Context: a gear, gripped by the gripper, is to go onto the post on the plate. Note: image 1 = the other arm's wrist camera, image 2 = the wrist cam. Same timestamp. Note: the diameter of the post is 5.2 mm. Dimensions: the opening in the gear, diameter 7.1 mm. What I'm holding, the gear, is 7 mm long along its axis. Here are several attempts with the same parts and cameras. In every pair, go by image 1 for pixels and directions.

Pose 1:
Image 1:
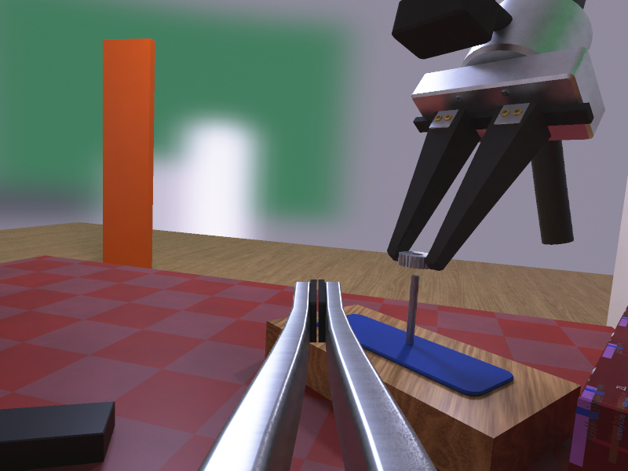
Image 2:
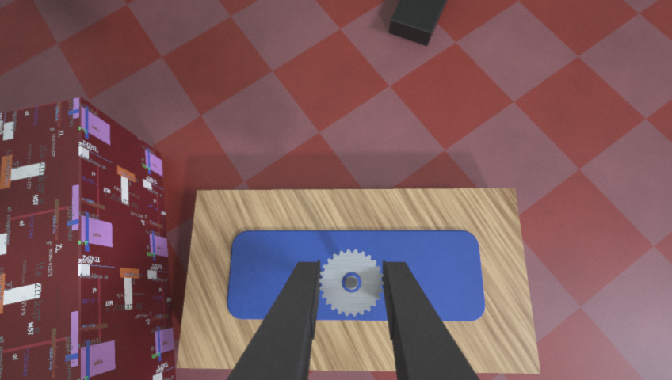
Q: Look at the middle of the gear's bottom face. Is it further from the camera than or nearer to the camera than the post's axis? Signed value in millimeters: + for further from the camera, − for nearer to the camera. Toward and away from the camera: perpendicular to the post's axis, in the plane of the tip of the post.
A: 0.0
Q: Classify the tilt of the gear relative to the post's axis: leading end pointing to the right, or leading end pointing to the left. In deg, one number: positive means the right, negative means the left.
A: 0
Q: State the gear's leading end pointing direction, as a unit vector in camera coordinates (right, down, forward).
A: [-0.06, 0.99, 0.12]
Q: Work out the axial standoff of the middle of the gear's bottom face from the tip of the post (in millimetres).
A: 6.3

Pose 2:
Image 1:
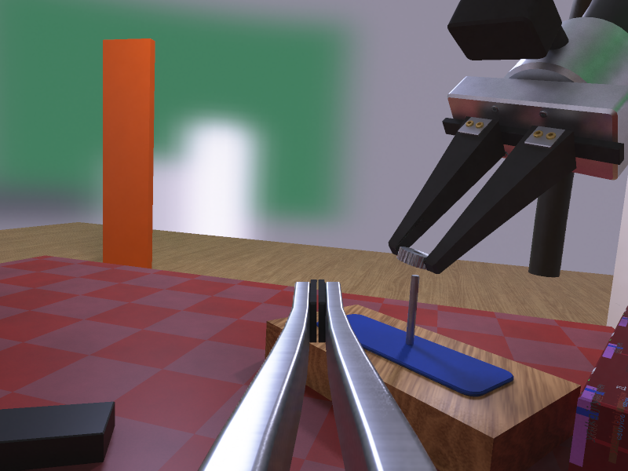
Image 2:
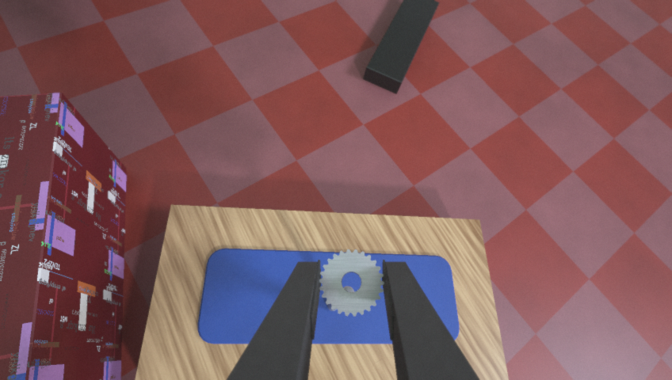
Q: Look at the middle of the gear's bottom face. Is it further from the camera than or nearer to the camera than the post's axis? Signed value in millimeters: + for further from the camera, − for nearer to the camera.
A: -2.1
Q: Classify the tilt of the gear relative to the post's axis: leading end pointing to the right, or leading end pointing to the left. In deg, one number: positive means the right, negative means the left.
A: -14
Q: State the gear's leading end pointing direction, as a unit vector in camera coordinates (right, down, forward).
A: [-0.29, 0.94, 0.16]
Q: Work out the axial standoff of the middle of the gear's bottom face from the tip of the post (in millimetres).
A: 7.8
